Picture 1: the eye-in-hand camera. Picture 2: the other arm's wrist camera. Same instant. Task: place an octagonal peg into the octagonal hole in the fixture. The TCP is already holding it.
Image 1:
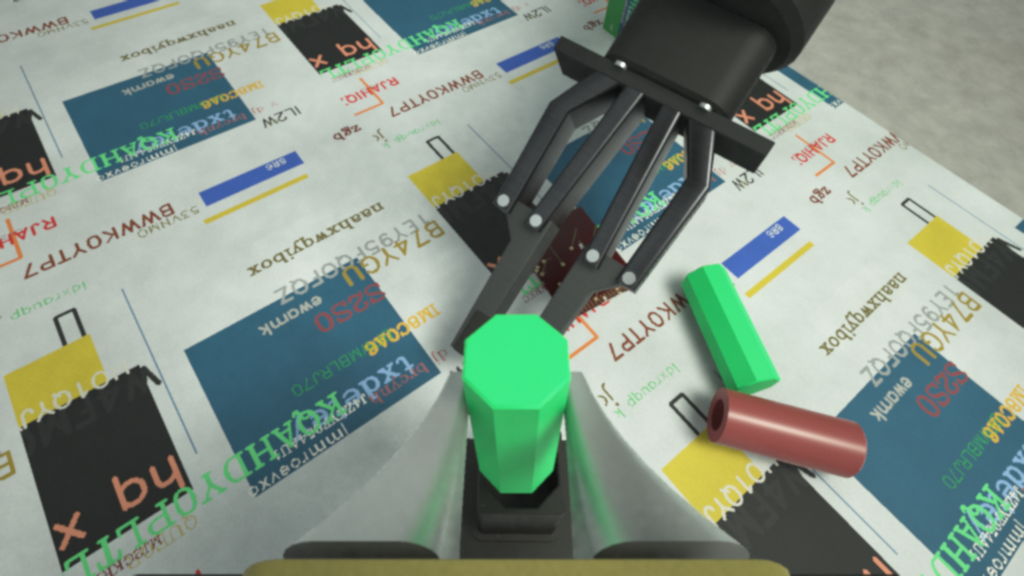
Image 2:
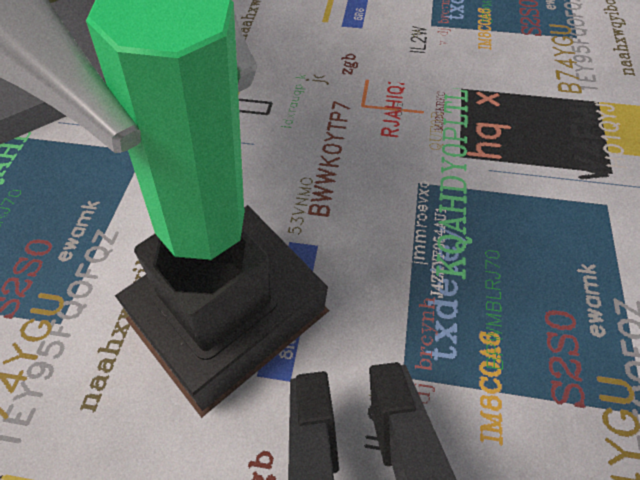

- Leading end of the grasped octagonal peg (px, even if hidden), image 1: [516, 456]
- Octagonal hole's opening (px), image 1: [521, 468]
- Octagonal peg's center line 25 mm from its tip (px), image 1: [516, 421]
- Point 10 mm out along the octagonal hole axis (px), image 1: [523, 457]
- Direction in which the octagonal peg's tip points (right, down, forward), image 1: [0.00, 0.60, 0.80]
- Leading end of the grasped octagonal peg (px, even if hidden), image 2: [200, 223]
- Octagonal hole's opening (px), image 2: [201, 252]
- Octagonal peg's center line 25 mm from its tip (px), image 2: [187, 151]
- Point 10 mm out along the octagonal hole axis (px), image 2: [195, 232]
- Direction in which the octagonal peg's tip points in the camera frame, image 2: [-0.09, 0.53, 0.84]
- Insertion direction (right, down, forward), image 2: [-0.06, 0.50, 0.87]
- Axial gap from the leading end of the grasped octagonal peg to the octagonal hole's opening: 11.7 mm
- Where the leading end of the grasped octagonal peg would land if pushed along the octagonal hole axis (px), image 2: [207, 247]
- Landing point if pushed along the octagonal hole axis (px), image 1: [514, 469]
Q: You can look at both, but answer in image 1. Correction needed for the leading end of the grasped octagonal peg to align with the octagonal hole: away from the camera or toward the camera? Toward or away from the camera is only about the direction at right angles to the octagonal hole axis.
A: Away
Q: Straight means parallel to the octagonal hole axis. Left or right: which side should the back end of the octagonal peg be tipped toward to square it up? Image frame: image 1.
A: Right
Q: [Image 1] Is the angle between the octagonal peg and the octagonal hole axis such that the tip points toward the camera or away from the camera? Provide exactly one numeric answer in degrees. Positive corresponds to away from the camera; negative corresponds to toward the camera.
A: +1
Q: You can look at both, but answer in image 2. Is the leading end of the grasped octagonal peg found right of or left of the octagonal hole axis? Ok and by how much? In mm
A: 1.9 mm right
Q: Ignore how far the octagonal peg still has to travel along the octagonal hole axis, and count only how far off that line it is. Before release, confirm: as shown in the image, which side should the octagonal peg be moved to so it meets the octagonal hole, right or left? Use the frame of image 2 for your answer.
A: Left
